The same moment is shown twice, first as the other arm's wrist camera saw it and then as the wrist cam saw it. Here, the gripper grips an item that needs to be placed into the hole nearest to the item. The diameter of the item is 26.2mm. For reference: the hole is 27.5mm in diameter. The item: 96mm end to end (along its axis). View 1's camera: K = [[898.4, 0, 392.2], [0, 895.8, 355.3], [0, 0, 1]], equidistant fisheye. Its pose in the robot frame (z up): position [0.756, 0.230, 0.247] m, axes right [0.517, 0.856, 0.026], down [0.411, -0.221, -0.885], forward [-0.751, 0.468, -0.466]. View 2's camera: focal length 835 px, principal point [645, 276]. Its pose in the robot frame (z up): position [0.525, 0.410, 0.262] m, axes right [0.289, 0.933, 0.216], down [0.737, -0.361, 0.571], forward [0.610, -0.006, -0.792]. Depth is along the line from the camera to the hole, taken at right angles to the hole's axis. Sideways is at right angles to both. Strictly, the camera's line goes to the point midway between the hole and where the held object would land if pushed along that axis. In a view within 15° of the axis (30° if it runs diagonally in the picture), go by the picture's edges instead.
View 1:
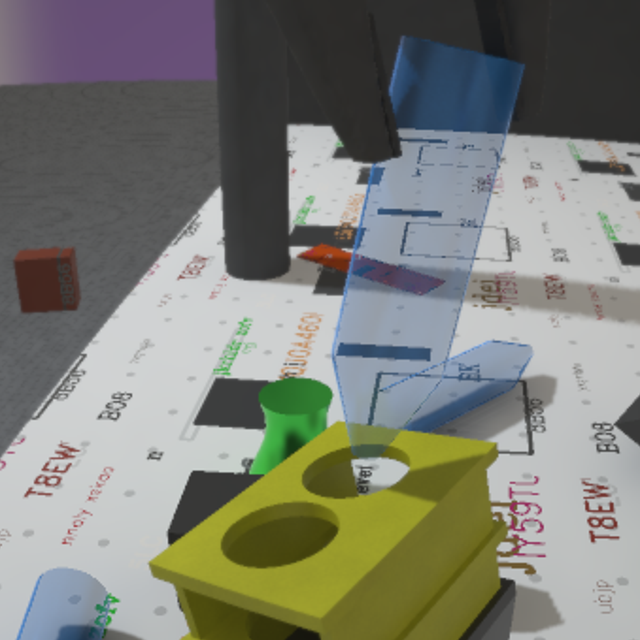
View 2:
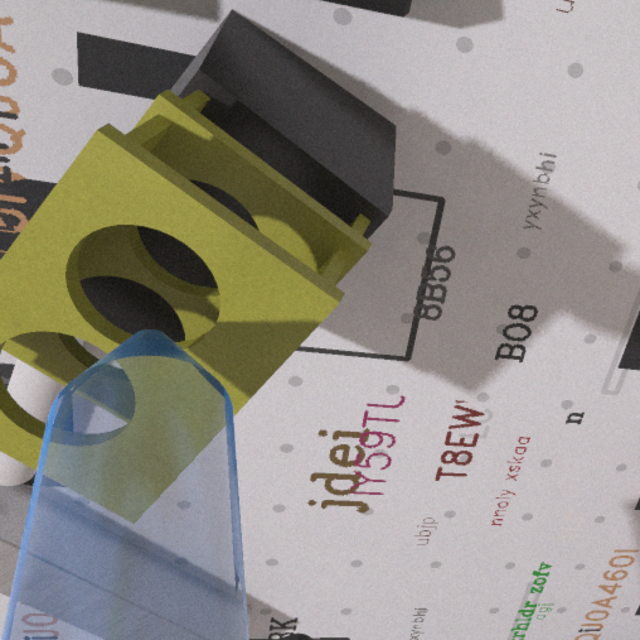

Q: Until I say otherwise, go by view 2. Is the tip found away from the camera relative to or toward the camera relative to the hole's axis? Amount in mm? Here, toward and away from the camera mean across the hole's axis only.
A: Away, 3.1 mm

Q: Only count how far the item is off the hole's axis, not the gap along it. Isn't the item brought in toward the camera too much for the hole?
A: No

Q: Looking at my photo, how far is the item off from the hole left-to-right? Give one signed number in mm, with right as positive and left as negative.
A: +7.0 mm
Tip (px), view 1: [365, 453]
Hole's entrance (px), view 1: [355, 469]
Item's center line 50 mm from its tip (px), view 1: [413, 254]
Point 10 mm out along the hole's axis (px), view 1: [348, 434]
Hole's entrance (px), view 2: [144, 291]
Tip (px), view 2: [149, 344]
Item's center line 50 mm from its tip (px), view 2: [137, 539]
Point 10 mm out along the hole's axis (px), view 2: [118, 317]
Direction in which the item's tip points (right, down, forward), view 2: [-0.42, -0.48, 0.77]
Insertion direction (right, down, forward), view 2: [-0.07, -0.45, 0.89]
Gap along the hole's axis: 7.5 mm
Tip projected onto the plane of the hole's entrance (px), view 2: [167, 323]
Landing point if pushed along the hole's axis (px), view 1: [370, 480]

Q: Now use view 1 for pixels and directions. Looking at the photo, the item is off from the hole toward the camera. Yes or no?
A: Yes

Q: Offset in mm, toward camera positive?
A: 6.9 mm
